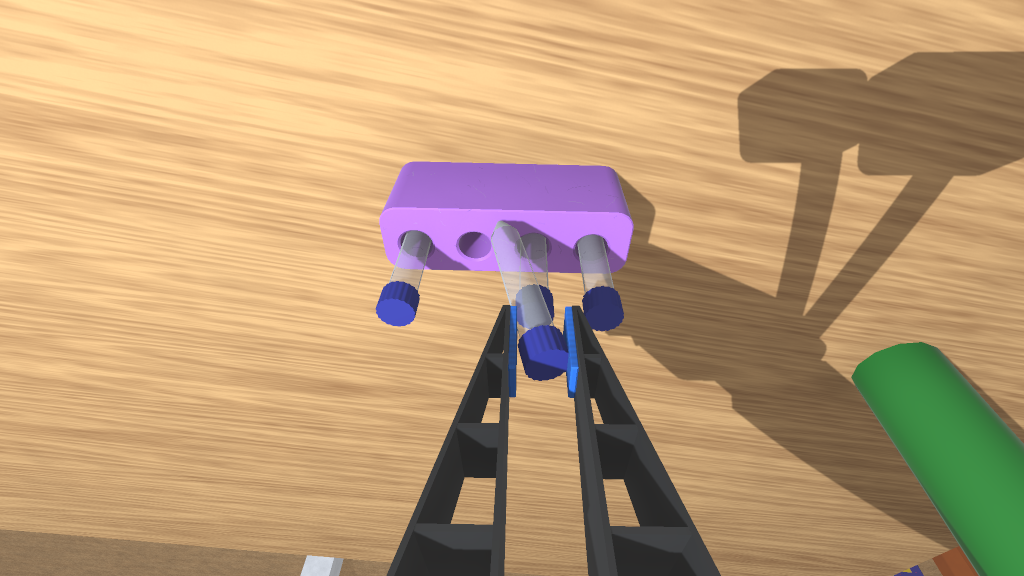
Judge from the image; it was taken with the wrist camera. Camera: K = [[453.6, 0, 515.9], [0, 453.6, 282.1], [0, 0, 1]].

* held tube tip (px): [500, 223]
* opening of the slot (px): [474, 246]
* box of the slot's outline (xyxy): [458, 233, 491, 259]
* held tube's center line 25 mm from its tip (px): [511, 256]
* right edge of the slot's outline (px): [491, 248]
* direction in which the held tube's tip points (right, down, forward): [-0.21, -0.65, 0.73]
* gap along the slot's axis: 1.4 mm
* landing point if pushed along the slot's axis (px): [500, 221]
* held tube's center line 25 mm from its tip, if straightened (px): [497, 256]
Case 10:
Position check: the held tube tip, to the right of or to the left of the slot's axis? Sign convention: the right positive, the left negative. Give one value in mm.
10.5
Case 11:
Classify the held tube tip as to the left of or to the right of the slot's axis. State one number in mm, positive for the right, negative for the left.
10.5
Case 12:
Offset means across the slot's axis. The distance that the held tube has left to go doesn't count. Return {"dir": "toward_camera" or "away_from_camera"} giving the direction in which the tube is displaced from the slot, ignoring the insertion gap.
{"dir": "toward_camera"}
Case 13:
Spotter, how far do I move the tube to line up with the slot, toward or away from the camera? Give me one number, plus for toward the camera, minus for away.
-15.8 mm
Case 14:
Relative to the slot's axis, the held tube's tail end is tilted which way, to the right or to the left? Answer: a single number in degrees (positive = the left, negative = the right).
-13
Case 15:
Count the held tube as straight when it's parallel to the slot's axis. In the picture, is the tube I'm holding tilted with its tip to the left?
Yes
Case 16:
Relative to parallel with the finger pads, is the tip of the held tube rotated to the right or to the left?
left
